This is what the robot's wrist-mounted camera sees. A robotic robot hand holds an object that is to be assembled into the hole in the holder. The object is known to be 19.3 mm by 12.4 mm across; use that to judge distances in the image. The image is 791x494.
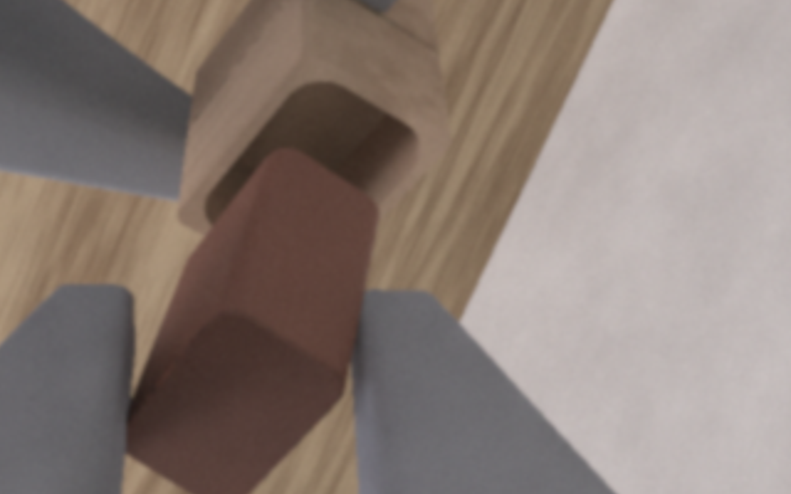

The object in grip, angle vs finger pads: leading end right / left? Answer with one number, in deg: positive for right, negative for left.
10

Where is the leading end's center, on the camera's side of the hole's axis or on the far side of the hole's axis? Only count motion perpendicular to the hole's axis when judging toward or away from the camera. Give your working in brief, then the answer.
Leading end at (279, 241), hole at (310, 180)
Gap along the axis ≈ 12.4 mm
Pushed straight in, it lands at (282, 167)
Its miss has a component of 12.2 px towards the camera
Scale that way ≈ 7.84 px/mm
Offset = 12.2 / 7.84 = 1.6 mm
Answer: Camera's side

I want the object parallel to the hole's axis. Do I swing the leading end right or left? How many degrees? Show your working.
Leading end at (279, 241)
20 mm back along its center line: (242, 365)
If it were straight, that would be at (274, 385)
The difference has a component of 33.1 px left
At about 11.69 px/mm, that's 33.1 / 11.69 = 2.8 mm
Its back end leans asin(2.8 / 20) = 8° that way, so its leading end points right
Answer: 8 degrees left

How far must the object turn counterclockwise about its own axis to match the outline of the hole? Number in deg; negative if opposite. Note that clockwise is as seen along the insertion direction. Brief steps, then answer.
Across its leading end, its midline runs from (226, 207) to (332, 275)
Matched to the hole, that would run from (227, 205) to (331, 276)
So it's rolled about 2° counterclockwise
Answer: -2

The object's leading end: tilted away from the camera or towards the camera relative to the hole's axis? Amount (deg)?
6 degrees away

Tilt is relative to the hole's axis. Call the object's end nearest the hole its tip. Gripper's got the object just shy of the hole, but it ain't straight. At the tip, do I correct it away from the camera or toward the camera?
Toward

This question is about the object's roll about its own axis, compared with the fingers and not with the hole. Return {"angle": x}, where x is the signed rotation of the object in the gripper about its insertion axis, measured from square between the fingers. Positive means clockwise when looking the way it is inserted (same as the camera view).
{"angle": 32}

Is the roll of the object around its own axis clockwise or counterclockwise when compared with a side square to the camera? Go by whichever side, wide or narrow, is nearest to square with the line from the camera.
Clockwise
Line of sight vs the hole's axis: 36 degrees
